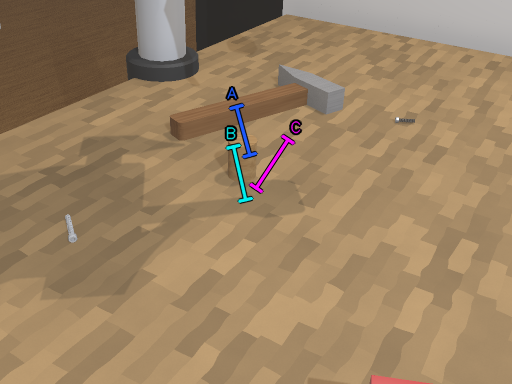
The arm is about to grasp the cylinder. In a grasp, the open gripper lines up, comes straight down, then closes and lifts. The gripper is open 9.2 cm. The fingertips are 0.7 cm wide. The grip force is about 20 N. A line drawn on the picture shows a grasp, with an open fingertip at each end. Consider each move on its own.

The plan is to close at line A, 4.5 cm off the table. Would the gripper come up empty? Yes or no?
Yes

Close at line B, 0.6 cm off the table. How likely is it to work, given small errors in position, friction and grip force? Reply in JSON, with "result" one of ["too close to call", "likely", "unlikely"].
{"result": "likely"}
